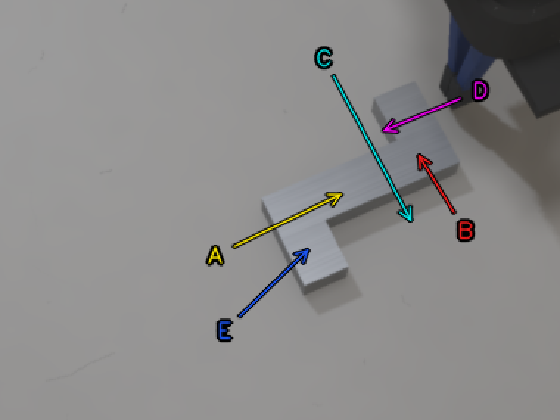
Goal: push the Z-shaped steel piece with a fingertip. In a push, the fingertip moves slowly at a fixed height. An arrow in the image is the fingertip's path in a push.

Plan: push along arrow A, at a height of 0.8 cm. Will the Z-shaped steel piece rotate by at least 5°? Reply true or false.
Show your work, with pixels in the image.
The push goes from (234, 246) to (340, 194).
In the image, it goes mostly right.
The center of mass is at (360, 185).
The push's line passes through the center of mass.
Pushing right, through the center of mass, slides it with almost no turn.
Answer: false
